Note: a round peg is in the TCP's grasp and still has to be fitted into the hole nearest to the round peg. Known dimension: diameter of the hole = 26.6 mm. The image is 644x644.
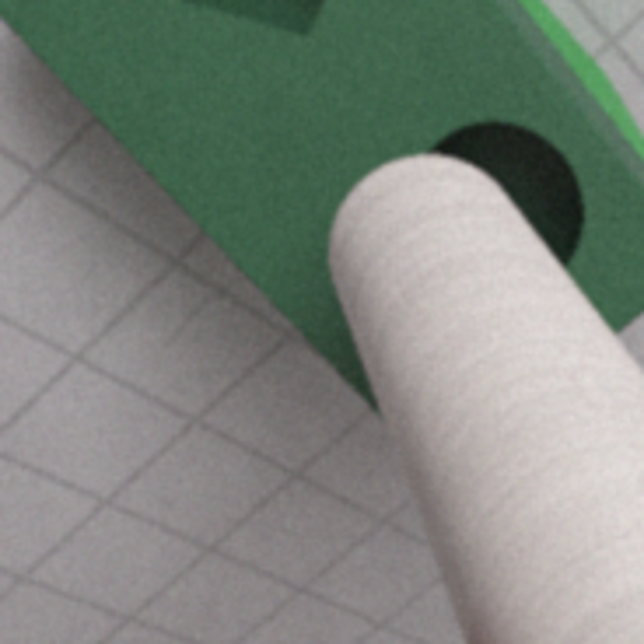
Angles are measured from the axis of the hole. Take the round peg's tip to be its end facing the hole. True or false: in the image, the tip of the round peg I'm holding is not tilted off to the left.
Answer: False
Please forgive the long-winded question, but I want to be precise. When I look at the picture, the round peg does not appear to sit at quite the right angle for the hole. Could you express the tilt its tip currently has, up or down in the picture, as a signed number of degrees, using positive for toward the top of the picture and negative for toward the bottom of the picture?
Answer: +5°
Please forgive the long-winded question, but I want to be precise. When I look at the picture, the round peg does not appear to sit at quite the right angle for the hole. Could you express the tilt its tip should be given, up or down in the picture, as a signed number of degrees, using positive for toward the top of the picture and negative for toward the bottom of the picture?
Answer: -5°
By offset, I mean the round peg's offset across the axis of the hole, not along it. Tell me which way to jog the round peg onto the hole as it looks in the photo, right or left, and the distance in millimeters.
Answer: Right, 6.8 millimeters
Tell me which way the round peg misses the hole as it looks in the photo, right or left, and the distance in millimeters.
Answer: Left, 6.8 millimeters
